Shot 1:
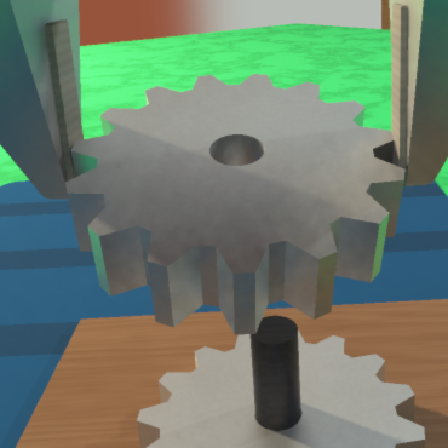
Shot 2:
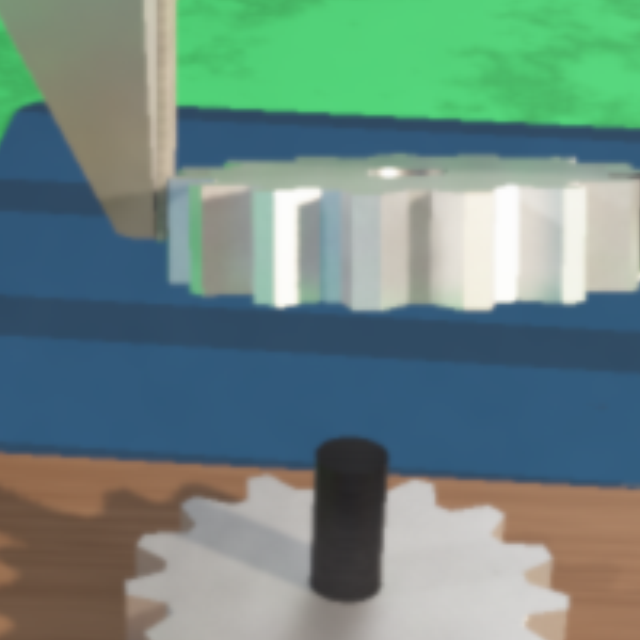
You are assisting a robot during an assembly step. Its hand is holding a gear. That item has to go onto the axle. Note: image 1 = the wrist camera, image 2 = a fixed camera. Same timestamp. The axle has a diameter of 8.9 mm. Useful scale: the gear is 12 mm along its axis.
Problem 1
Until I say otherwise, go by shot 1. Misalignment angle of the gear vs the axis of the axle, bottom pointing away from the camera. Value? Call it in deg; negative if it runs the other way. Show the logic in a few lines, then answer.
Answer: If it were straight, the gear would be seen about 68° from end-on
It's seen about 50° from end-on
Its rear end leans 68 - 50 = 18° nearer to the camera, so its bottom points further from the camera
Answer: 18
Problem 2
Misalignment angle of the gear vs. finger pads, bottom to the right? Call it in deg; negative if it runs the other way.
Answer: -4
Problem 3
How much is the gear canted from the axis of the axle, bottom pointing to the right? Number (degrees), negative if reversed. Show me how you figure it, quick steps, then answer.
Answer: Bottom at [238, 204]
10 mm back along its center line: [237, 158]
If it were straight, that would be at [234, 150]
The difference has a component of 2.6 px to the right
At about 5.92 px/mm, that's 2.6 / 5.92 = 0.4 mm
Its rear end leans asin(0.4 / 10) = 2° that way, so its bottom points to the left
Answer: -2
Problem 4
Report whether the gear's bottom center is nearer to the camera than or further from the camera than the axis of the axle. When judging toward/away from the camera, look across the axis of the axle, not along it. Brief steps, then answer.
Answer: Shot 1: bottom at [238, 204], axle at [273, 329]
Shot 2: bottom at [406, 275], axle at [352, 455]
Let g be the gap along the axis, d the offset away from shot 1's camera, and s the offset to the right in shot 1
s ≈ -5.1 mm
In shot 1 it looks 20.9 mm out along the axis: 0.83 g + 0.56 d + 0.01 s = 20.9
In shot 2 it looks 20.7 mm out along the axis: 0.87 g - 0.5 d - 0.01 s = 20.7
Solving: g = 24.4 mm, d = 1.2 mm
Answer: further
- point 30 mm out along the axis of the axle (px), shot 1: [265, 175]
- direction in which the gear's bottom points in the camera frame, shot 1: [-0.01, 0.85, 0.53]
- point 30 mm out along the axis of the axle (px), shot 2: [364, 226]
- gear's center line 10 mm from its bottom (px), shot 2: [407, 188]
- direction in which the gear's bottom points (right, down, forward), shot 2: [0.02, 0.98, 0.18]
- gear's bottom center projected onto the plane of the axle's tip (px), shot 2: [394, 461]
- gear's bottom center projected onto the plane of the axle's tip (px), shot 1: [246, 327]
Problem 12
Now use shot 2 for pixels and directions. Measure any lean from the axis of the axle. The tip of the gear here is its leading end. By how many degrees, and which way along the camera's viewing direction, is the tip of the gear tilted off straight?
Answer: 18° toward the camera
